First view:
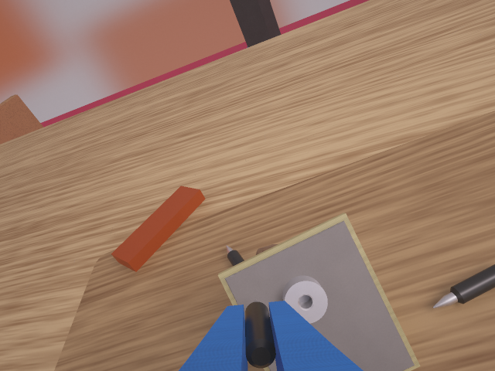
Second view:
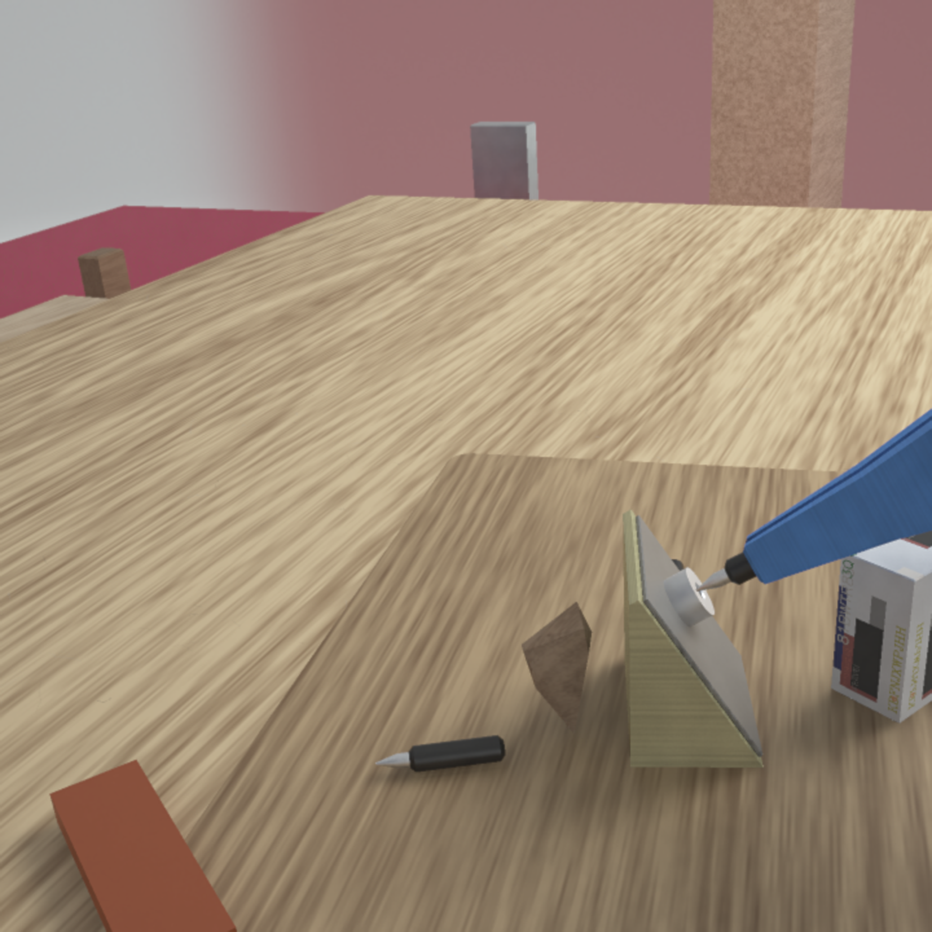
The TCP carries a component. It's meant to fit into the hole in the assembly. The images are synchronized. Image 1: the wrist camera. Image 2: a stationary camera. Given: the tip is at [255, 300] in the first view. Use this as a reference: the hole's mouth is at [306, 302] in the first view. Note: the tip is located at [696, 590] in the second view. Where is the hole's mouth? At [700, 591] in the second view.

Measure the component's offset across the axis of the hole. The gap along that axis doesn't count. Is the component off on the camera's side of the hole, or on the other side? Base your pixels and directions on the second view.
the camera's side

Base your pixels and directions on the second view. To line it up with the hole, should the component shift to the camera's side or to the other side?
the other side
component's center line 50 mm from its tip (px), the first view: [260, 353]
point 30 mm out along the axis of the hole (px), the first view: [317, 326]
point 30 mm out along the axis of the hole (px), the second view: [766, 555]
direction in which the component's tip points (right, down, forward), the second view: [-0.83, 0.47, 0.30]
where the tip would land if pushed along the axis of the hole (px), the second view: [687, 595]
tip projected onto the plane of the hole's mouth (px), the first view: [255, 297]

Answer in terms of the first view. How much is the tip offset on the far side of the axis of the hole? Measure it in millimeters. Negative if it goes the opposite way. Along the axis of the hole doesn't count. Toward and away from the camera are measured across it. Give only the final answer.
-8.5

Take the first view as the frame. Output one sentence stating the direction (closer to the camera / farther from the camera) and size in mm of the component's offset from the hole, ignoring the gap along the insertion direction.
The component is 8.5 mm closer to the camera.
